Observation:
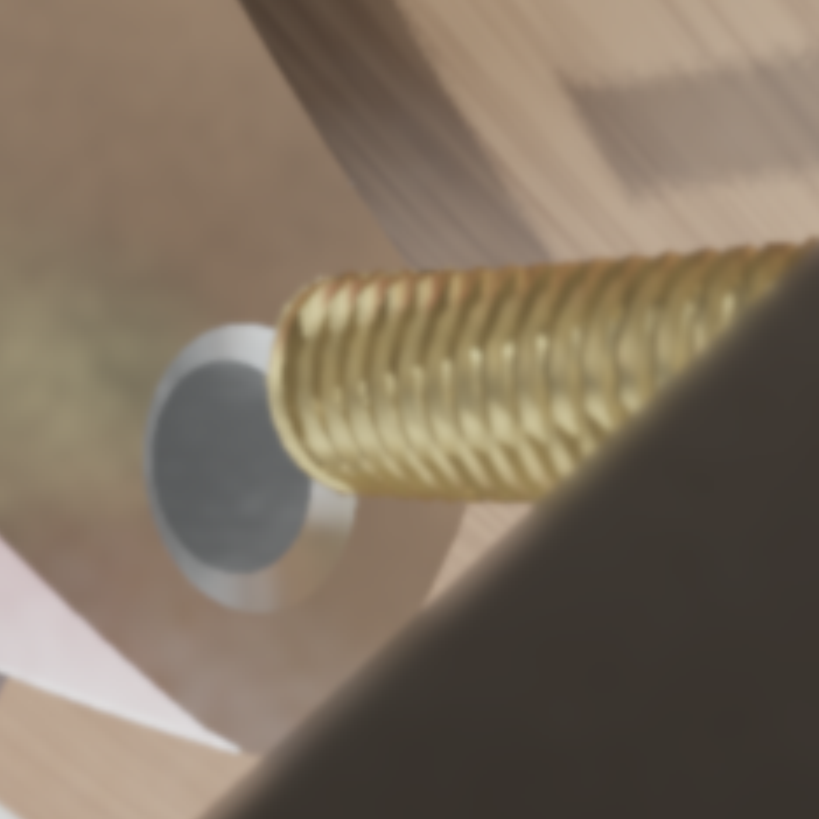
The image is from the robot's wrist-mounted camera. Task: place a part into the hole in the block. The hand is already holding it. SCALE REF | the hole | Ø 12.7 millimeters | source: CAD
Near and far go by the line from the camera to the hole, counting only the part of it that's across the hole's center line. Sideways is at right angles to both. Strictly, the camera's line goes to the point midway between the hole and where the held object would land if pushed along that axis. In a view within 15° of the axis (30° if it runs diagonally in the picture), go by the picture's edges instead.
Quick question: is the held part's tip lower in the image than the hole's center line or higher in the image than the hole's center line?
higher

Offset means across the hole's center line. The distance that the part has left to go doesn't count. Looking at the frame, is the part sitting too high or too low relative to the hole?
Too high

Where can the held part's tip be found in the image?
[343, 383]

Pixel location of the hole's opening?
[256, 469]

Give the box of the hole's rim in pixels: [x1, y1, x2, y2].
[171, 360, 333, 578]

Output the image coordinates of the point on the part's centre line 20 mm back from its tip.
[635, 382]

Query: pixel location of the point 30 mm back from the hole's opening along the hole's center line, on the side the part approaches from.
[664, 490]

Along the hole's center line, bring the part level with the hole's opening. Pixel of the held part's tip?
[235, 380]

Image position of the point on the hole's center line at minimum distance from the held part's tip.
[366, 478]

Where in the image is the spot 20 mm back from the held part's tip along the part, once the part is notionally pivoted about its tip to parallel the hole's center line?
[635, 382]
